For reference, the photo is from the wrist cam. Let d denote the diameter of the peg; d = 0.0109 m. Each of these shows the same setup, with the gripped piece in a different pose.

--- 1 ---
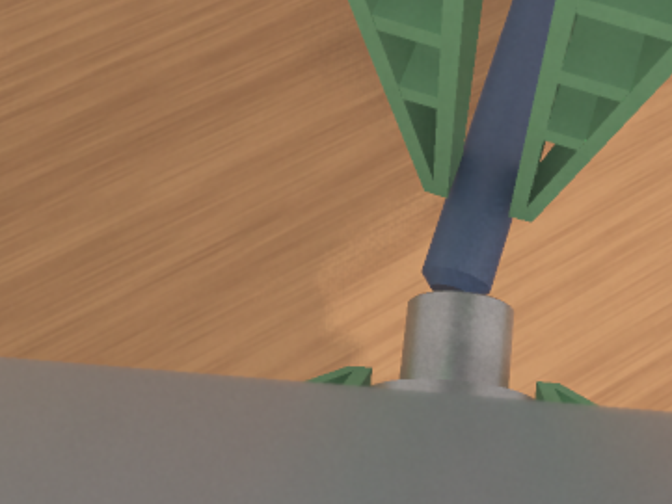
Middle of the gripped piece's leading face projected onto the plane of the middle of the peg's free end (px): (464, 297)

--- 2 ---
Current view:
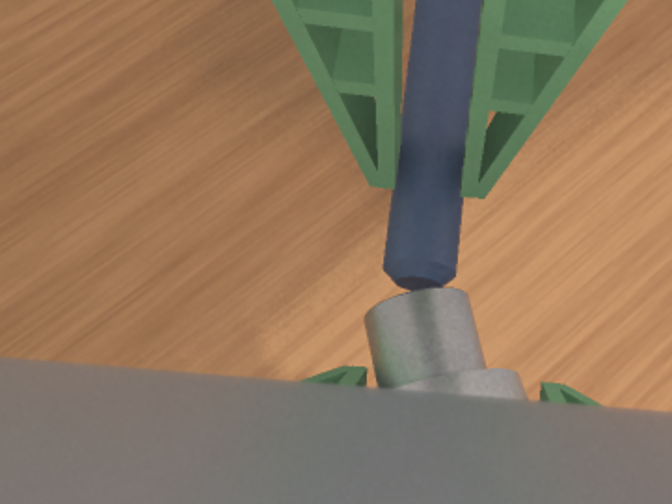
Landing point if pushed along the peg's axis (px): (418, 291)

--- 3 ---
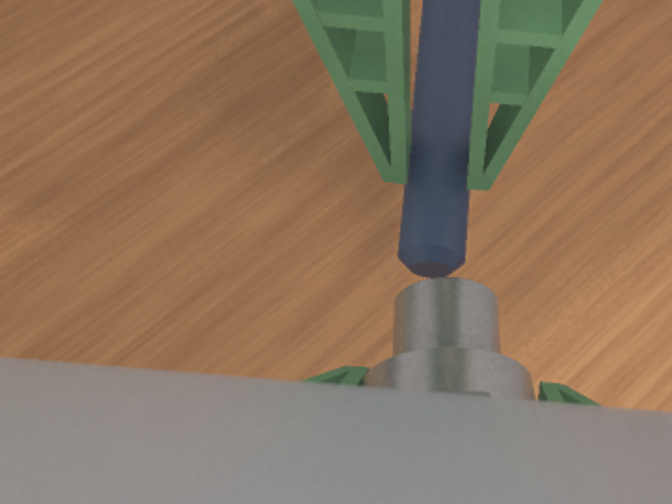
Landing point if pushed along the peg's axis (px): (449, 261)

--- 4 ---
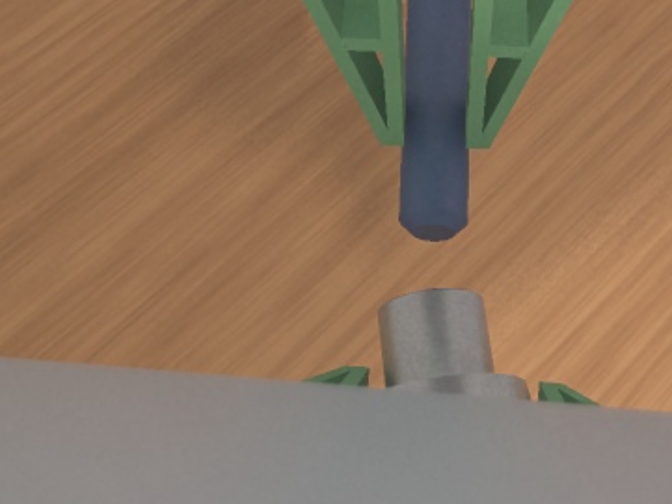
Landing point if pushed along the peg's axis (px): (432, 229)

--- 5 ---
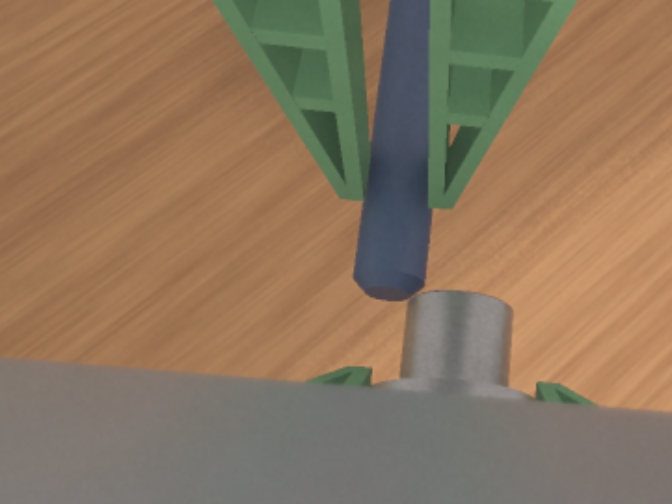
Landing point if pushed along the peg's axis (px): (461, 299)

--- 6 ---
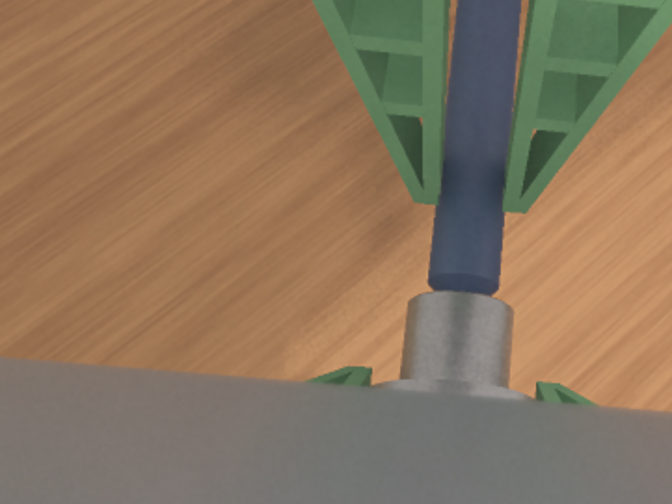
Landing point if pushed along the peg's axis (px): (462, 297)

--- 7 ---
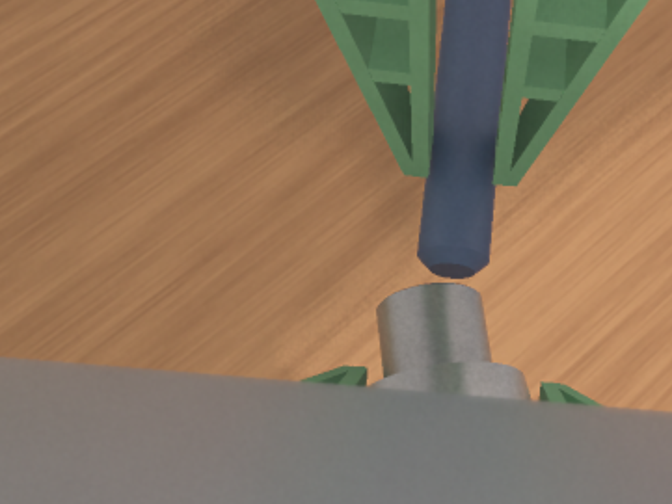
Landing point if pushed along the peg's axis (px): (432, 276)

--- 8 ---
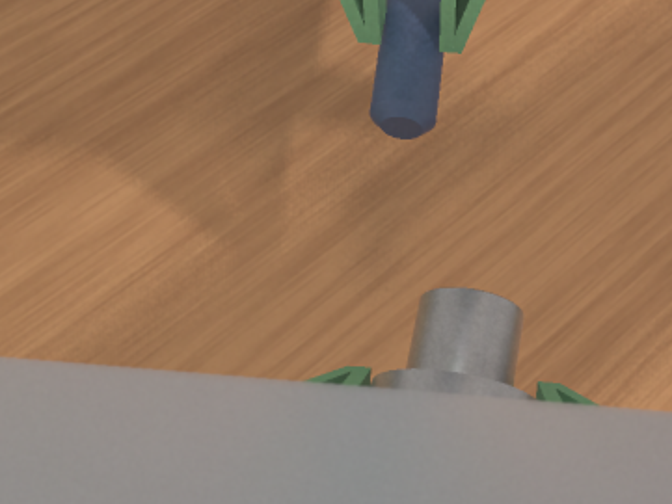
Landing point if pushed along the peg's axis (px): (487, 135)
